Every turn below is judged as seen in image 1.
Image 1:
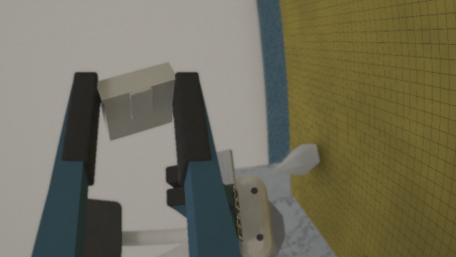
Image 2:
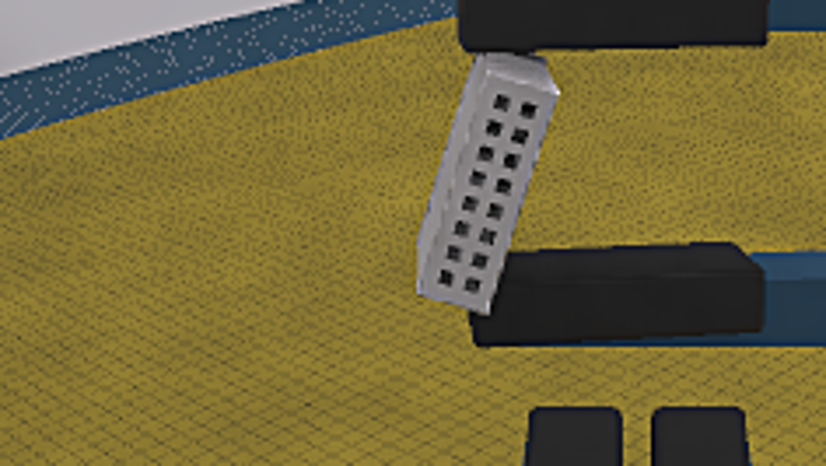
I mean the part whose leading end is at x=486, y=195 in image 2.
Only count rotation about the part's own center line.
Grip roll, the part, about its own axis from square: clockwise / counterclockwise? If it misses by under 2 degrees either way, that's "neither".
counterclockwise
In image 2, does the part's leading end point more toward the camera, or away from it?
toward
